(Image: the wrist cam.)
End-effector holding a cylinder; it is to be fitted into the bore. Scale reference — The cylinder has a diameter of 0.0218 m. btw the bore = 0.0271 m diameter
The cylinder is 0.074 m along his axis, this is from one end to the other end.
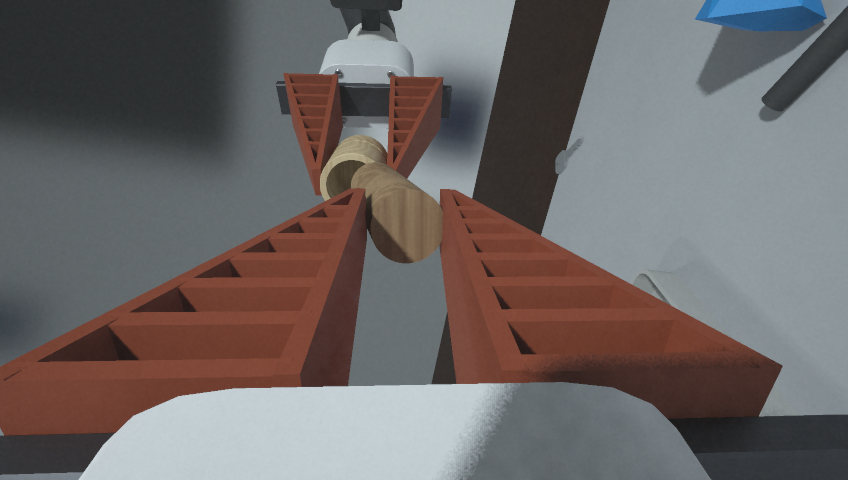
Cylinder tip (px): (375, 187)
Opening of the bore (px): (353, 186)
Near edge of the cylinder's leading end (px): (381, 162)
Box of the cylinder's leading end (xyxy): [350, 162, 400, 211]
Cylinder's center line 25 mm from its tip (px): (383, 196)
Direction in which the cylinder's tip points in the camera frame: [-0.25, -0.27, 0.93]
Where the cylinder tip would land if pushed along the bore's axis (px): (379, 170)
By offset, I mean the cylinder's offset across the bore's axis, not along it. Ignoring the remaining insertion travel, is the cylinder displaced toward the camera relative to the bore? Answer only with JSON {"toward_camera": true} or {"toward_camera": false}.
{"toward_camera": true}
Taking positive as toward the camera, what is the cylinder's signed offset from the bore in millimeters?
+11.9 mm
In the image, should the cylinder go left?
Yes
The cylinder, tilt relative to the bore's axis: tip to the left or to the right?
Left
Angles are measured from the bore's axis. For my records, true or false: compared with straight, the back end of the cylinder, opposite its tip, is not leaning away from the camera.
True
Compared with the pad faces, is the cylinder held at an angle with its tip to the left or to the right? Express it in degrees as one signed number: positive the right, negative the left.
-10.6
